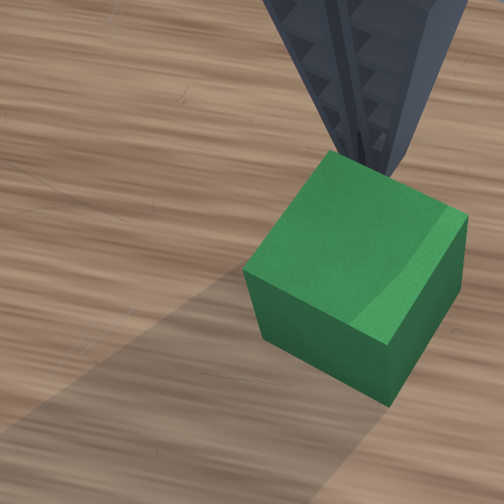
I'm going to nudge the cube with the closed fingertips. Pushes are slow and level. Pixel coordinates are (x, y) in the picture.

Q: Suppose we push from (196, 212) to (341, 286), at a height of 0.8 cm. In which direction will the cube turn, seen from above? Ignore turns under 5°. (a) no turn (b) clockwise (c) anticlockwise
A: a
